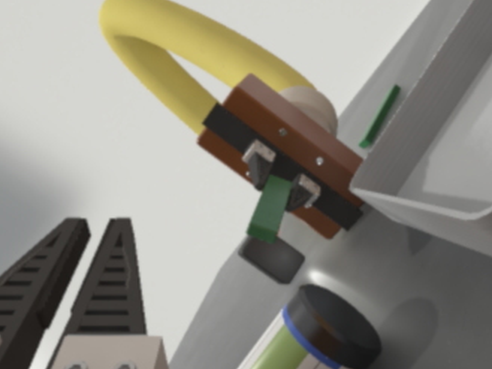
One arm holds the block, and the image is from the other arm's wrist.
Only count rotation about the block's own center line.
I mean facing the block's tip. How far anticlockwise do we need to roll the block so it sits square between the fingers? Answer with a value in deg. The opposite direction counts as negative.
-17
